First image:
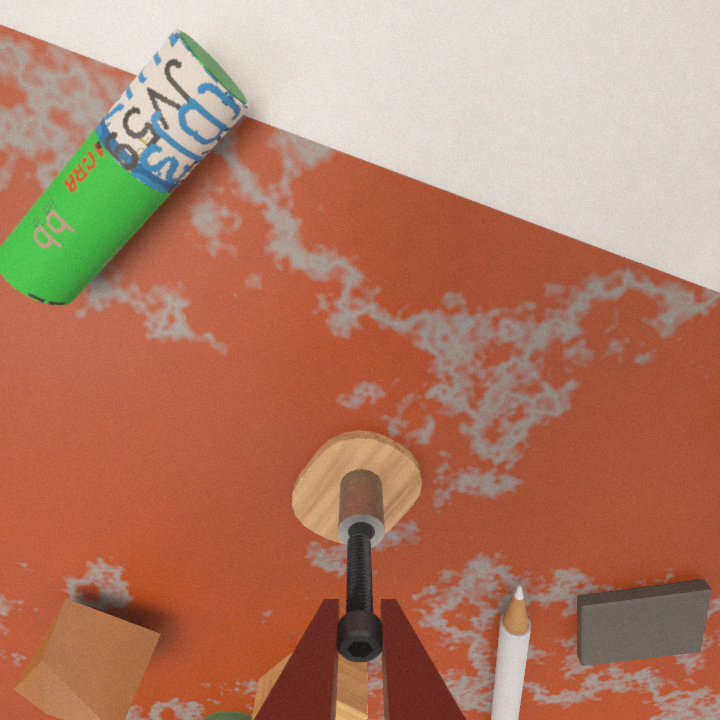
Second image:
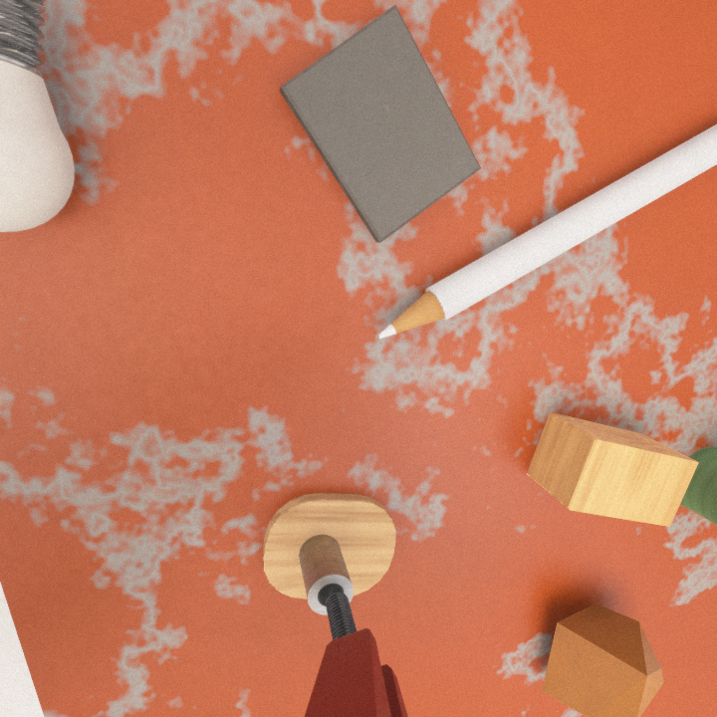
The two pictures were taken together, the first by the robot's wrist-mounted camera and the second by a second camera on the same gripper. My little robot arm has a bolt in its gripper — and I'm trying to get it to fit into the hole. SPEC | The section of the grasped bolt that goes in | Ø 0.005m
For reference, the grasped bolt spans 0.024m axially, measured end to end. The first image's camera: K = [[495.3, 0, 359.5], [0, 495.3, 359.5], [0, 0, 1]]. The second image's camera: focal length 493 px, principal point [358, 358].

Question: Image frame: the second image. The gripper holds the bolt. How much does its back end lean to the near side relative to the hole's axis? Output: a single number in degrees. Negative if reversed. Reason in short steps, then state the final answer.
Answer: If it were straight, the bolt would be seen about 42° from end-on
It's seen about 42° from end-on
Its back end leans 42 - 42 = 0°
=> 0
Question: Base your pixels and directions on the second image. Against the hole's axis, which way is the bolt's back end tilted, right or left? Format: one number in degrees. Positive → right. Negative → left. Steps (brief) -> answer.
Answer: Tip at [336, 601]
10 mm back along its center line: [345, 639]
If it were straight, that would be at [347, 638]
The difference has a component of 1.6 px left
At about 5.32 px/mm, that's 1.6 / 5.32 = 0.3 mm
Its back end leans asin(0.3 / 10) = 2° that way, so its tip points right
=> -2
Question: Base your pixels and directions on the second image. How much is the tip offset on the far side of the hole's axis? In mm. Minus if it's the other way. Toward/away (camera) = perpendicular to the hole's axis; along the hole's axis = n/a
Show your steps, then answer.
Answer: The second image: tip at [336, 601], hole at [330, 595]
The first image: tip at [358, 541], hole at [361, 532]
Let g be the gap along the axis, d the offset away from the second image's camera, and s the offset to the right in the second image
s ≈ 0.8 mm
In the second image it looks 1.5 mm out along the axis: 0.66 g + 0.75 d = 1.5
In the first image it looks -0.5 mm across the axis (right is positive): -0.98 d - 0.21 s = -0.5
Solving: g = 1.9 mm, d = 0.3 mm
=> 0.3
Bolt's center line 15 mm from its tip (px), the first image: [359, 603]
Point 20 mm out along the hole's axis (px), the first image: [362, 617]
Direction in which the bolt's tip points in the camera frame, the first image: [-0.01, -0.42, 0.91]
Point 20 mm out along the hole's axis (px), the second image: [352, 674]
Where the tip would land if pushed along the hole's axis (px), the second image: [335, 595]
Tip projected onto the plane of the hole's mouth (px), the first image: [358, 534]
